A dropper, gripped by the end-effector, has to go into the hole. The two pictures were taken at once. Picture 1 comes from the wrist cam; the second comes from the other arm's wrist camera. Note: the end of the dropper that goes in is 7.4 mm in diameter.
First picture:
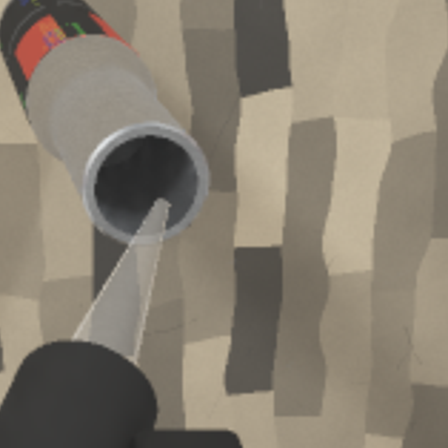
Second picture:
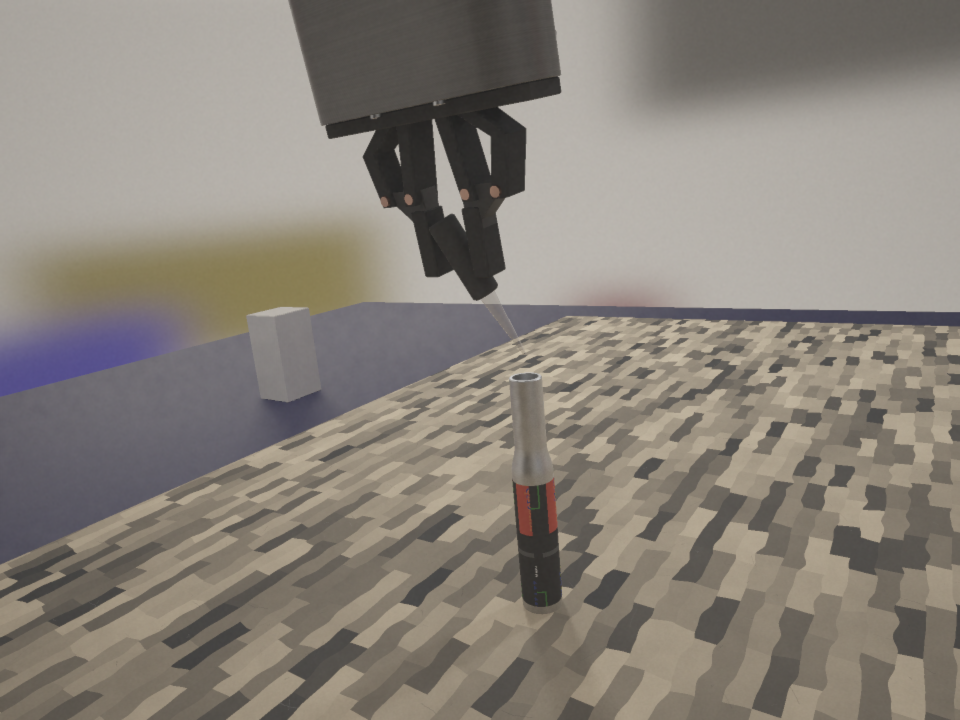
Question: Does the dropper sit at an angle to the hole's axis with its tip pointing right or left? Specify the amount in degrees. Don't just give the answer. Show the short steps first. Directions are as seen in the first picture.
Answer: Tip at [162, 204]
30 mm back along its center line: [92, 380]
If it were straight, that would be at [231, 307]
The difference has a component of 123.4 px left
At about 11.43 px/mm, that's 123.4 / 11.43 = 10.8 mm
Its rear end leans asin(10.8 / 30) = 21° that way, so its tip points right
So: right, 21°
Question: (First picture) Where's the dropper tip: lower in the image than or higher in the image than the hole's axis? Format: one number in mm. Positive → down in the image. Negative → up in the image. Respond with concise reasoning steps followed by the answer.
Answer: Tip at [162, 204], hole at [146, 186]
Gap along the axis ≈ 10.5 mm
Pushed straight in, it lands at [144, 178]
Its miss has a component of 8.4 px up in the image
Scale that way ≈ 8.4 px/mm
Offset = 8.4 / 8.4 = 1.0 mm
So: -1.0
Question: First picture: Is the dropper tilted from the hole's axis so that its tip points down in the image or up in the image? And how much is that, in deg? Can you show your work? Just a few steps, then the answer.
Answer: Tip at [162, 204]
30 mm back along its center line: [92, 380]
If it were straight, that would be at [231, 307]
The difference has a component of 88.2 px down in the image
At about 10.57 px/mm, that's 88.2 / 10.57 = 8.3 mm
Its rear end leans asin(8.3 / 30) = 16° that way, so its tip points up in the image
So: up, 16°
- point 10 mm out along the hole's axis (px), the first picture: [162, 212]
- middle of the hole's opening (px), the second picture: [525, 376]
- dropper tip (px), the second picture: [524, 353]
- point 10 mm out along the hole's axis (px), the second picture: [523, 355]
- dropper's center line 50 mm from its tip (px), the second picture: [464, 257]
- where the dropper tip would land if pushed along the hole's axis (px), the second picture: [526, 376]
